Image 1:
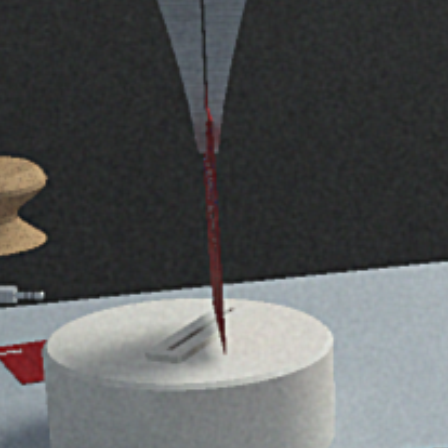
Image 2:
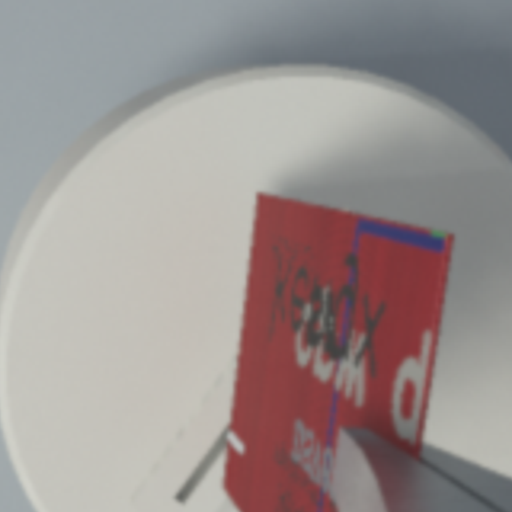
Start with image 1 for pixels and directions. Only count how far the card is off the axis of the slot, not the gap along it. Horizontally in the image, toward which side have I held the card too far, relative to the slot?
The right.
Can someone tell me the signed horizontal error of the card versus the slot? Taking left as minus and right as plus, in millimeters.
+6 mm
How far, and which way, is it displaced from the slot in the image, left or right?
6 mm right
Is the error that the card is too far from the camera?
No
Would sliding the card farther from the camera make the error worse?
No
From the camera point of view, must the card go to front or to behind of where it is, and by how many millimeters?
To behind, 7 mm
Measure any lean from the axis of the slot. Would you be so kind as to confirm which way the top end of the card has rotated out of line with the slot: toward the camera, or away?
Toward
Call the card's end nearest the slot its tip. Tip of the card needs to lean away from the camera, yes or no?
No
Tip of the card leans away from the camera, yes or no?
Yes
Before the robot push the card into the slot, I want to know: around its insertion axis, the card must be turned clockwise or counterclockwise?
Clockwise
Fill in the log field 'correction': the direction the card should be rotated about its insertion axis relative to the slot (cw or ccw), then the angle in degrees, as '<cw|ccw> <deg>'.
cw 29
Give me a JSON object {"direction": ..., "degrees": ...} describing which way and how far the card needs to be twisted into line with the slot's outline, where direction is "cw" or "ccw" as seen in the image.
{"direction": "cw", "degrees": 29}
